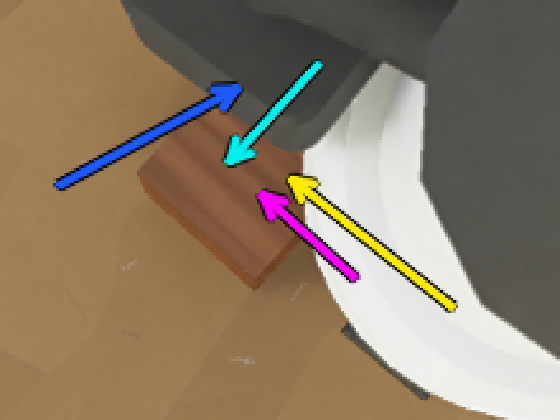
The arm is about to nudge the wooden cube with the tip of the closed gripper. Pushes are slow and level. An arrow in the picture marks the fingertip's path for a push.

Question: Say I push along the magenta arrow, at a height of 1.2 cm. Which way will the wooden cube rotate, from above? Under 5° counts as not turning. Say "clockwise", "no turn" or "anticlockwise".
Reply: no turn
